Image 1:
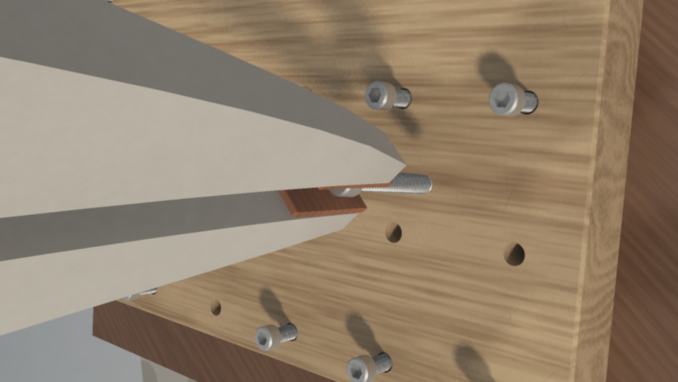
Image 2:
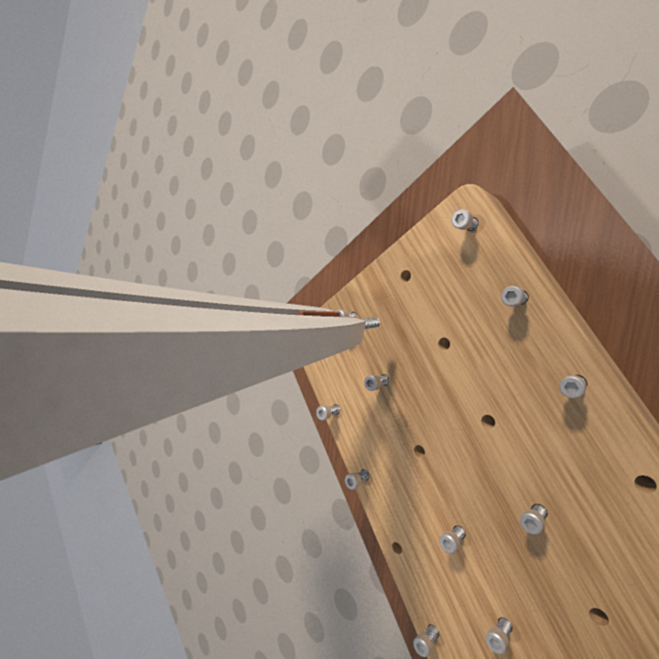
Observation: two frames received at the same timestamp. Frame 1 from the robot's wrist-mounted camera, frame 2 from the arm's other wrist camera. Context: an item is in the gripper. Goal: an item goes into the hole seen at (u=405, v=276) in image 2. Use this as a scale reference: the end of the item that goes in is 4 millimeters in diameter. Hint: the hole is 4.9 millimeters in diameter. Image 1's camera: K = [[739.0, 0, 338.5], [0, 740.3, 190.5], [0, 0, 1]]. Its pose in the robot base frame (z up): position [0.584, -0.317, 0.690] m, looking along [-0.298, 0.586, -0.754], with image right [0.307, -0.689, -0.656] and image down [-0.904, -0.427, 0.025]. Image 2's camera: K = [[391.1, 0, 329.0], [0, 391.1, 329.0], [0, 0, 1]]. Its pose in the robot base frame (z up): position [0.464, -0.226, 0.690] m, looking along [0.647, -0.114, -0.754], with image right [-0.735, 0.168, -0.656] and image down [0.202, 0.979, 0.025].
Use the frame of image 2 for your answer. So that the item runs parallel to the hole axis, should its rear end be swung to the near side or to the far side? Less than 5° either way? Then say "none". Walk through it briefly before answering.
If it were straight, the item would be seen about 34° from end-on
It's seen about 36° from end-on
Its rear end leans 36 - 34 = 2° to the far side, so its tip points to the near side
Answer: none

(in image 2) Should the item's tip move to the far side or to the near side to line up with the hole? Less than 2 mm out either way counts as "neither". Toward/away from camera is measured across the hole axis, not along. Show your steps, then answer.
Image 2: tip at (376,322), hole at (405,276)
Image 1: tip at (424,184), hole at (514,254)
Let g be the gap along the axis, d the offset away from image 2's camera, and s the offset downward in image 2
s ≈ 18.6 mm
In image 2 it looks 7.7 mm out along the axis: 0.51 g + 0.86 d - 0.1 s = 7.7
In image 1 it looks 14.2 mm out along the axis: 0.48 g - 0.73 d + 0.49 s = 14.2
Solving: g = 14.5 mm, d = 2.5 mm
Answer: Near side
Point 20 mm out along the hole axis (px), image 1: (462,264)
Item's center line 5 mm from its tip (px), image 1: (409,183)
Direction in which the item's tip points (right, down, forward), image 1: [0.67, 0.03, 0.74]
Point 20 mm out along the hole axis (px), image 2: (377,271)
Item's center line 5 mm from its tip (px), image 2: (368,323)
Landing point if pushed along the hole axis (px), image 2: (396,322)
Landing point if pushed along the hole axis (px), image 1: (463,183)
